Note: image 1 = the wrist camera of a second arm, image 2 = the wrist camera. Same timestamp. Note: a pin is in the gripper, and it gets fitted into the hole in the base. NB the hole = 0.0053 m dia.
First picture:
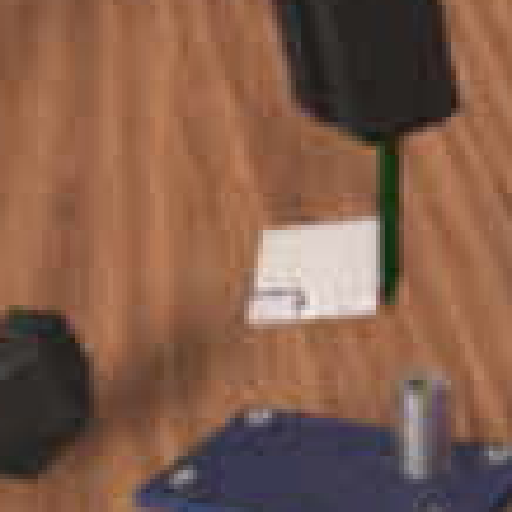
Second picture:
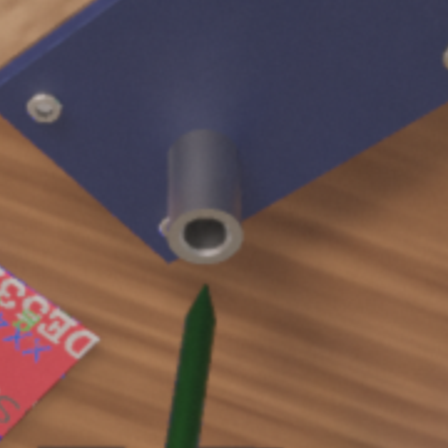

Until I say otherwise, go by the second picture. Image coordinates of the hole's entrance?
[205, 237]
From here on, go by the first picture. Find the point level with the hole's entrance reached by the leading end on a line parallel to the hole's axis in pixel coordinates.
[392, 389]
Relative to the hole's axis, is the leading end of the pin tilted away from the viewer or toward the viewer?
Away
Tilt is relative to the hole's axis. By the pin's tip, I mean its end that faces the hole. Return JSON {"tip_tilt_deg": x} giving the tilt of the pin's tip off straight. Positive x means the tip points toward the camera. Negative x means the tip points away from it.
{"tip_tilt_deg": -6}
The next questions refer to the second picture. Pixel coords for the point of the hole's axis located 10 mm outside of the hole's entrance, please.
[206, 298]
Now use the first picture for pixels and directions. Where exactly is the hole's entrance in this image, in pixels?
[422, 382]
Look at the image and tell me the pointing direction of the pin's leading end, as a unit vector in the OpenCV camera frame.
[0.00, 0.93, 0.37]
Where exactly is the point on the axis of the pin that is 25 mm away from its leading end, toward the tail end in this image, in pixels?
[390, 153]
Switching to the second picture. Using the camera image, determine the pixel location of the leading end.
[205, 285]
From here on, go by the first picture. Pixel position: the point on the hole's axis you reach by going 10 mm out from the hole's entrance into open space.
[420, 320]
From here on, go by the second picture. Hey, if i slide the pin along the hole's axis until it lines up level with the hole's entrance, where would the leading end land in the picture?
[204, 204]
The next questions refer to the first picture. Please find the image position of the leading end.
[389, 309]
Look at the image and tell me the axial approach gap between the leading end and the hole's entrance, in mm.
12.9 mm
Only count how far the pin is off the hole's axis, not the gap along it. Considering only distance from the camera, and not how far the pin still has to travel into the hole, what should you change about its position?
Move it farther from the camera
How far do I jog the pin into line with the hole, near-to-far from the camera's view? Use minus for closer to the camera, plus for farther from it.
+2.4 mm
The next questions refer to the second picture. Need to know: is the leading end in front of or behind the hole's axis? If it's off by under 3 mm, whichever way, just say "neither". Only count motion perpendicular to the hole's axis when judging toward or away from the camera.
In front
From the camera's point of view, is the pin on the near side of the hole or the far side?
The near side.
